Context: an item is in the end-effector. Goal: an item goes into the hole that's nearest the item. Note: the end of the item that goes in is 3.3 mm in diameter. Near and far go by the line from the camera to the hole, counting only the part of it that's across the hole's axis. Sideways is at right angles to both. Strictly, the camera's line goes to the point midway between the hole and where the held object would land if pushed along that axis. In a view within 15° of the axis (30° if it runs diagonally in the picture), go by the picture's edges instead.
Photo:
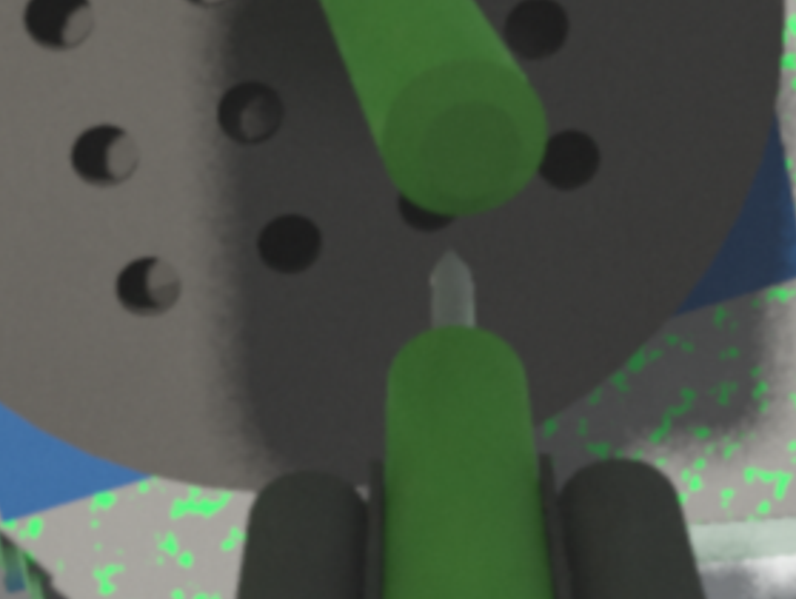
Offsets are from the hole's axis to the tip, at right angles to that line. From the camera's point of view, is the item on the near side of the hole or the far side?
The near side.

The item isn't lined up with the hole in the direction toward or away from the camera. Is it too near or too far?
Too near

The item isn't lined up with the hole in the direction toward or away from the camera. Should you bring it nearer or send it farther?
Farther

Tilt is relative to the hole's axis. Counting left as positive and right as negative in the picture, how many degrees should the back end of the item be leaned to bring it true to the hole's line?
-8.7°

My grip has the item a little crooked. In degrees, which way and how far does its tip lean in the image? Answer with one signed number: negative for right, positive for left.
-8.7°

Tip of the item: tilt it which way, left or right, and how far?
8.7° to the left
